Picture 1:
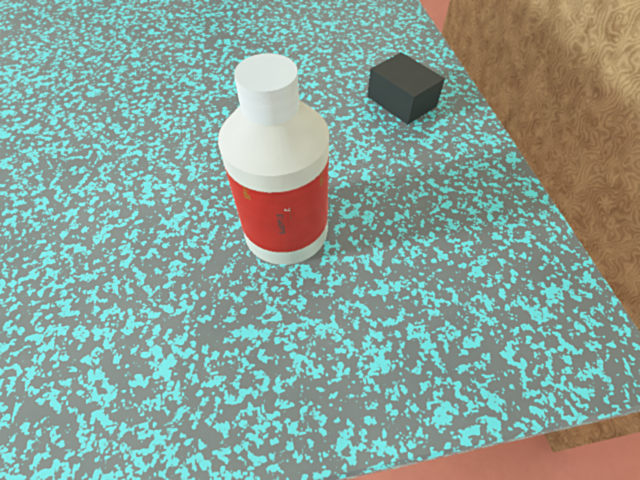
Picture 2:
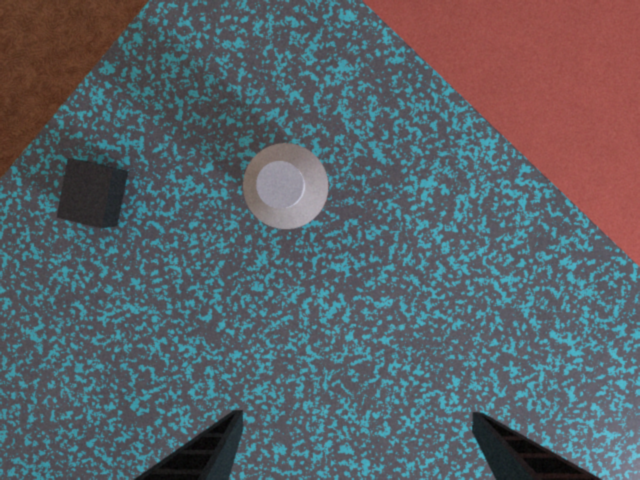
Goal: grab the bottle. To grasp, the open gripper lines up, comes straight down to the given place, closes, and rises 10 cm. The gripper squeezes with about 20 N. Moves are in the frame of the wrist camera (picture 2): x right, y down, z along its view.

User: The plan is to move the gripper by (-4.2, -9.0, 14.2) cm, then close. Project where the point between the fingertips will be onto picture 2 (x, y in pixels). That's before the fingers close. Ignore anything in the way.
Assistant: (273, 192)

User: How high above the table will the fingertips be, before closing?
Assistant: 9.7 cm

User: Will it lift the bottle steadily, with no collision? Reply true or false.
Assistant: true

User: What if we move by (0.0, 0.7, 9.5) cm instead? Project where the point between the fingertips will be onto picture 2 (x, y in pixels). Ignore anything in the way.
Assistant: (342, 361)

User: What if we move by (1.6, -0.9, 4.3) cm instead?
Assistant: (385, 357)

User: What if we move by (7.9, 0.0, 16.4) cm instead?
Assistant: (451, 325)

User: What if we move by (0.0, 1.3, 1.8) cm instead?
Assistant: (353, 437)

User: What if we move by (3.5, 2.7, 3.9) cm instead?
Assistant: (432, 447)

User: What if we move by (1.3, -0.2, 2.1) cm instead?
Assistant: (388, 392)

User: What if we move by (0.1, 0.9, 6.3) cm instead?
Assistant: (347, 386)
